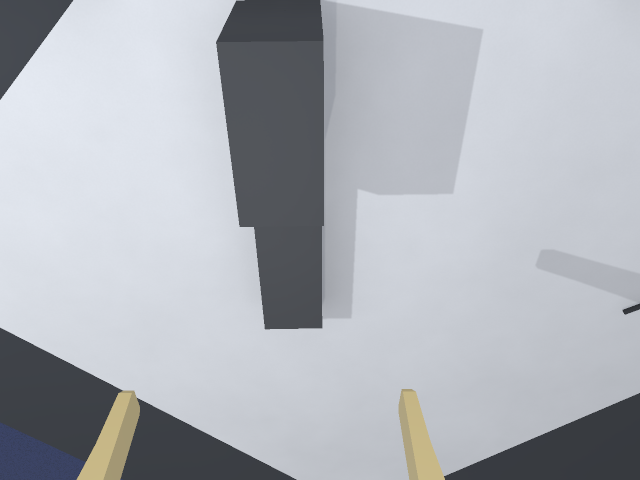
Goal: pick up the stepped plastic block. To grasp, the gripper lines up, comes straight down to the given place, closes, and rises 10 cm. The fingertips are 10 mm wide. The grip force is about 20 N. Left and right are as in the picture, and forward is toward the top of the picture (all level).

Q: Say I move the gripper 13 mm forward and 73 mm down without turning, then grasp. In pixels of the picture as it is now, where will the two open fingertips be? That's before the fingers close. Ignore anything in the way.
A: (182, 207) and (374, 208)

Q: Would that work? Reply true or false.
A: false
